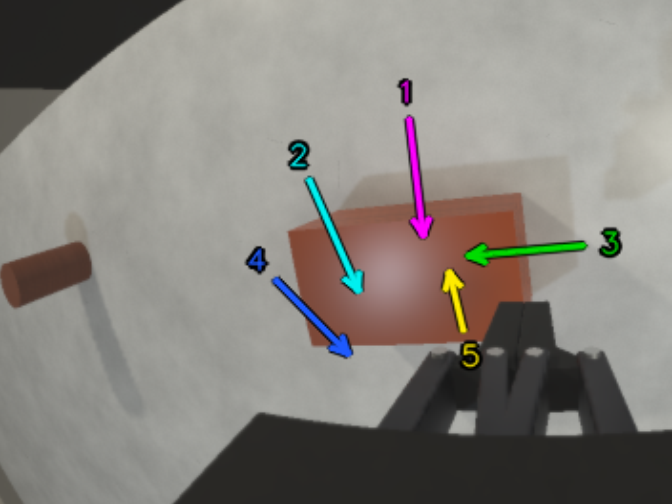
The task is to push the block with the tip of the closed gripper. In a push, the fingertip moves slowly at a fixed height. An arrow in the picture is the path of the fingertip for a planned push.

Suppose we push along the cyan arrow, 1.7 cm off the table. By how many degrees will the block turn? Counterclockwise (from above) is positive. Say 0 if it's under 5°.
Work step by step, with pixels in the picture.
The push goes from [309, 179] to [358, 290].
In the picture, it goes mostly down.
The center of mass is at [418, 267]. Projected to the push's height, it's at [424, 260].
The push's line passes left of the center of mass.
Pushing down, left of the center of mass, turns it counterclockwise.
Answer: 43
